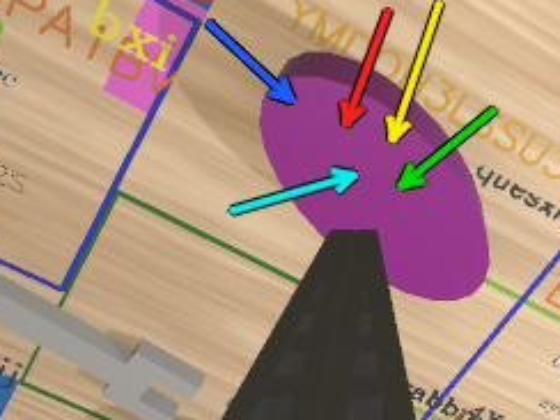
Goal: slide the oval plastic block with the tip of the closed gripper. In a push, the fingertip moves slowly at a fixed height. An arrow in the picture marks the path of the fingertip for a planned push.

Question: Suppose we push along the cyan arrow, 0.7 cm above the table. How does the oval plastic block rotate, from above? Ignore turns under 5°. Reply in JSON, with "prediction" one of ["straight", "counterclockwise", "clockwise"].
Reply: {"prediction": "straight"}
